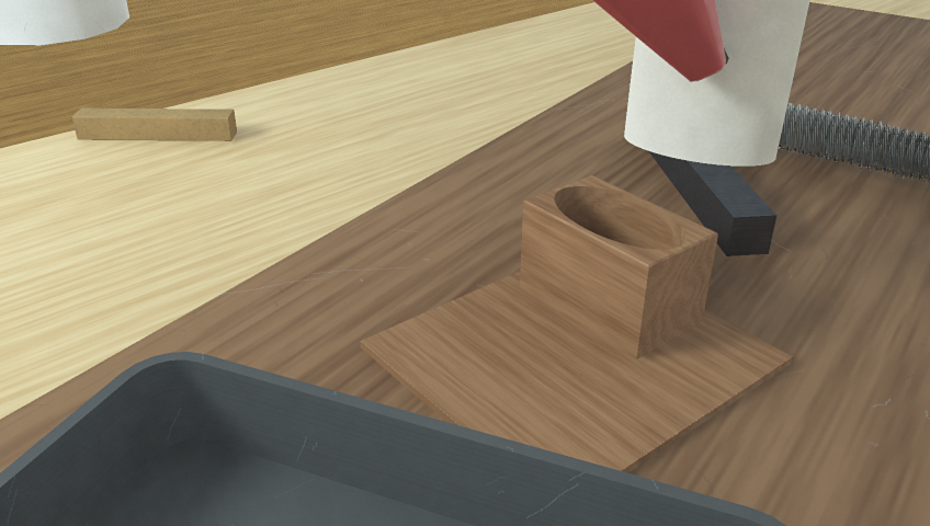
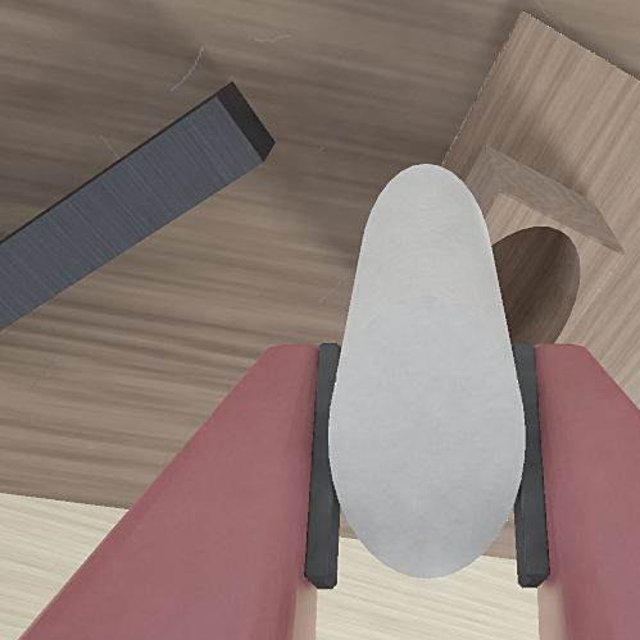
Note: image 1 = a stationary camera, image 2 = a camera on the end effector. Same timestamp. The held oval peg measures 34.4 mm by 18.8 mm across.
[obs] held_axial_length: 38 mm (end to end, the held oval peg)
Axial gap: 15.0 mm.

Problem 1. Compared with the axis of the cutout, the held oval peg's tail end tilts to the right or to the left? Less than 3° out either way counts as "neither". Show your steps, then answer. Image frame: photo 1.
Leading end at (697, 146)
30 mm back along its center line: (719, 14)
If it were straight, that would be at (718, 15)
The difference has a component of 1.1 px to the right
At about 4.87 px/mm, that's 1.1 / 4.87 = 0.2 mm
Its tail end leans asin(0.2 / 30) = 0° that way
=> neither
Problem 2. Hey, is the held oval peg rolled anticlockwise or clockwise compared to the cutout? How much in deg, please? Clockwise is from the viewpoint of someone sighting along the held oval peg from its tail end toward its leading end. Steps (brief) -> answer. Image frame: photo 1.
Across its leading end, its midline runs from (626, 133) to (774, 158)
Matched to the cutout, that would run from (641, 124) to (761, 170)
So it's rolled about 27° anticlockwise
=> anticlockwise, 27°
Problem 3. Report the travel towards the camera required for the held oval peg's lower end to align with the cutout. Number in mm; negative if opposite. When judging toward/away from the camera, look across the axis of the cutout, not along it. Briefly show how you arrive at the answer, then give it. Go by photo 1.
Photo 1: leading end at (697, 146), cutout at (617, 215)
Photo 2: leading end at (426, 286), cutout at (500, 321)
Let g be the gap along the axis, d the offset away from photo 1's camera, and s the offset to the right in photo 1
s ≈ 16.0 mm
In photo 1 it looks 17.7 mm out along the axis: 0.89 g + 0.46 d - 0.02 s = 17.7
In photo 2 it looks -9.2 mm across the axis (right is positive): -1.0 d + 0.06 s = -9.2
Solving: g = 15.0 mm, d = 10.2 mm
=> 10.2
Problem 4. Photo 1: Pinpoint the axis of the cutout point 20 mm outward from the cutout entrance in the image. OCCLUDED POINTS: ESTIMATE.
(626, 135)
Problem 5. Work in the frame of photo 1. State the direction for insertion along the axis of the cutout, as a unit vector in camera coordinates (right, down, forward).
[0.00, 0.86, 0.51]
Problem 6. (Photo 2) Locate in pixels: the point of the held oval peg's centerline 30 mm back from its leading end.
(426, 411)
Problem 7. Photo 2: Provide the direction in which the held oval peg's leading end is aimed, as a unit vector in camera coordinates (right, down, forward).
[-0.01, -0.55, 0.83]
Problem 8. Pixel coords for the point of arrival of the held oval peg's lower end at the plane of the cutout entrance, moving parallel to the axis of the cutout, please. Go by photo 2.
(425, 244)
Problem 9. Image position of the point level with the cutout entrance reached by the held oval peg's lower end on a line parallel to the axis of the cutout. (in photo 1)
(688, 204)
